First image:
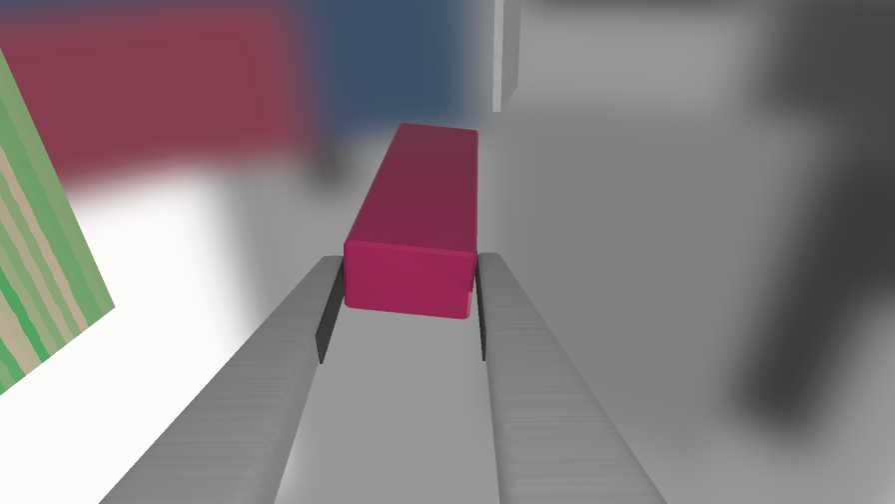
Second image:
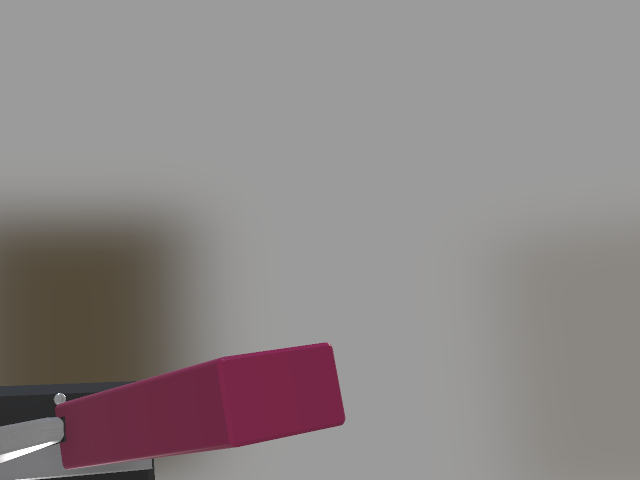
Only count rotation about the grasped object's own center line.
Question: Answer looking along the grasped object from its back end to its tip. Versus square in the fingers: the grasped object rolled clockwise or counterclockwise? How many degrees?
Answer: clockwise, 6 degrees
